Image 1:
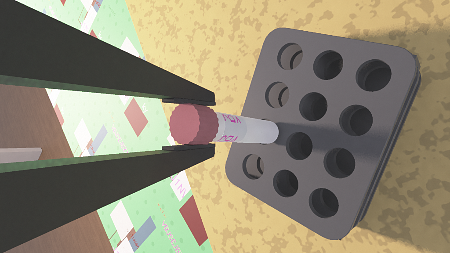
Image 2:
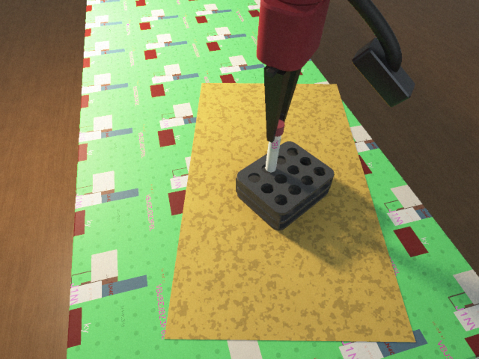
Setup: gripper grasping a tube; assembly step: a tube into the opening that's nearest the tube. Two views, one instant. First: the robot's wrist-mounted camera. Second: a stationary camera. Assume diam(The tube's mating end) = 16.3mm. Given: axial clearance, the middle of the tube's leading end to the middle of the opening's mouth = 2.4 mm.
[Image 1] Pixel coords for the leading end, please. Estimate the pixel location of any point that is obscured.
x=268, y=132
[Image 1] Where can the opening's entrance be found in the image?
x=264, y=131
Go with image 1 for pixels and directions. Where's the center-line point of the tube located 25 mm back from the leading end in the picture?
x=251, y=130
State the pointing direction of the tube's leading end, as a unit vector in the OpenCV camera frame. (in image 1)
[0.58, 0.06, 0.81]
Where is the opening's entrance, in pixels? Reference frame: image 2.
x=267, y=168
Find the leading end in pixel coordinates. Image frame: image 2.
x=270, y=168
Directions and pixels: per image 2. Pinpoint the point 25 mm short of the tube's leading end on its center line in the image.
x=272, y=157
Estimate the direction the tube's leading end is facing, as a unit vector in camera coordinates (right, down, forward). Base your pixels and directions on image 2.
[-0.04, 0.67, 0.74]
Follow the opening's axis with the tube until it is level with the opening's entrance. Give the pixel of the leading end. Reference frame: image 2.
x=270, y=169
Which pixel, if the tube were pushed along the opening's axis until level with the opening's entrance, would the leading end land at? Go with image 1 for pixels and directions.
x=270, y=132
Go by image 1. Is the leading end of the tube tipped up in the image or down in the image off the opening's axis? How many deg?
1.9 degrees down
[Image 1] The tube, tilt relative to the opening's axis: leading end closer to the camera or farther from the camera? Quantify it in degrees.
1.1 degrees farther
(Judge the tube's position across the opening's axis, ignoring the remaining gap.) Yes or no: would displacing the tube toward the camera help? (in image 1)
No
